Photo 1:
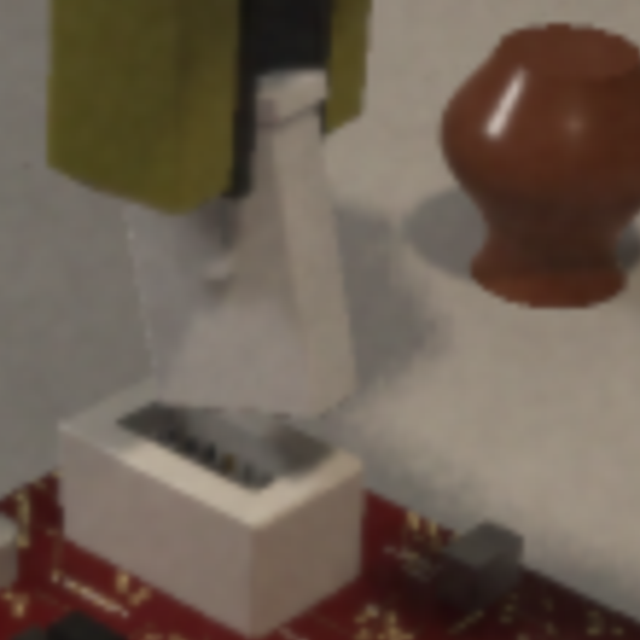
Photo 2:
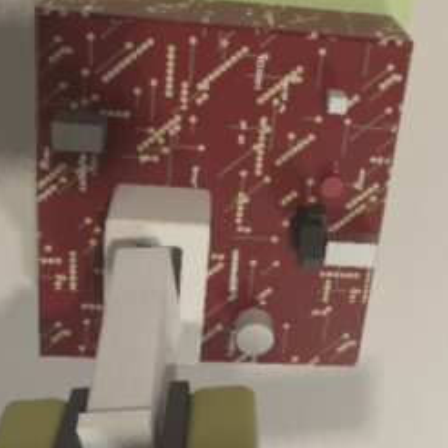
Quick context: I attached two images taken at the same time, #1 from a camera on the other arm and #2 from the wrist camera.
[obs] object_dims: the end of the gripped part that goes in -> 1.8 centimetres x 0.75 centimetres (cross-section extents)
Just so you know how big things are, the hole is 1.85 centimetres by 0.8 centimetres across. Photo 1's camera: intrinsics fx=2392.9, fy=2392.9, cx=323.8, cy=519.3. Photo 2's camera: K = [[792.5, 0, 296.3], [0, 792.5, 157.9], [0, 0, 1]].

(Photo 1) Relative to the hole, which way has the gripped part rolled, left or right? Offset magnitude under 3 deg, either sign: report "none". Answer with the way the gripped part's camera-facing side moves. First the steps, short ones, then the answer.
Across its tip, its midline runs from (179, 391) to (340, 404)
Matched to the hole, that would run from (189, 386) to (331, 410)
So it's rolled about 9° right
Answer: Right

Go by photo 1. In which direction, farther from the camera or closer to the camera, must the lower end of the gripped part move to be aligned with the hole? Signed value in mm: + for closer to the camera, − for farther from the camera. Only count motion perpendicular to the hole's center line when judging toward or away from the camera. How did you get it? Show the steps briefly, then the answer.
Photo 1: tip at (258, 397), hole at (211, 441)
Photo 2: tip at (150, 290), hole at (154, 296)
Let g be the gap along the axis, d the offset away from photo 1's camera, and s the offset to the right in photo 1
s ≈ 4.3 mm
In photo 1 it looks 4.1 mm out along the axis: 0.86 g + 0.52 d - 0.01 s = 4.1
In photo 2 it looks -0.6 mm across the axis (right is positive): -0.71 d - 0.71 s = -0.6
Solving: g = 6.9 mm, d = -3.5 mm
Answer: -3.5

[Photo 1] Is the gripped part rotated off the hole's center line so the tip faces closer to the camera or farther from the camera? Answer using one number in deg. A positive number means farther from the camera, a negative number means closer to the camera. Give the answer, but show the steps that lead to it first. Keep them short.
If it were straight, the gripped part would be seen about 60° from end-on
It's seen about 71° from end-on
Its tail end leans 71 - 60 = 11° farther from the camera, so its tip points closer to the camera
Answer: -11

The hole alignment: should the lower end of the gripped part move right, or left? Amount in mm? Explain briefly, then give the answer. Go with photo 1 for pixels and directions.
Tip at (258, 397), hole at (211, 441)
Gap along the axis ≈ 6.9 mm
Pushed straight in, it lands at (256, 461)
Its miss has a component of 45.5 px right
Scale that way ≈ 10.59 px/mm
Offset = 45.5 / 10.59 = 4.3 mm
Answer: Left, 4.3 mm
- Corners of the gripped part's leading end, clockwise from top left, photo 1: (156, 406), (201, 377), (361, 389), (318, 419)
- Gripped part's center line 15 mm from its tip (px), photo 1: (232, 242)
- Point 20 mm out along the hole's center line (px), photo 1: (214, 252)
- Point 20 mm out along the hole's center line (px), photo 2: (144, 378)
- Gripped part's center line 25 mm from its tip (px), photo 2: (131, 442)
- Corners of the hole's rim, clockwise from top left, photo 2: (130, 243), (183, 246), (176, 345), (126, 343)
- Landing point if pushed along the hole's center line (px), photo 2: (154, 266)

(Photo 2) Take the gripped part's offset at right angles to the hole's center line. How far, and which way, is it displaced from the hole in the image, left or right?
0.6 mm left

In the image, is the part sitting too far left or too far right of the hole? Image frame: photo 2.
Left
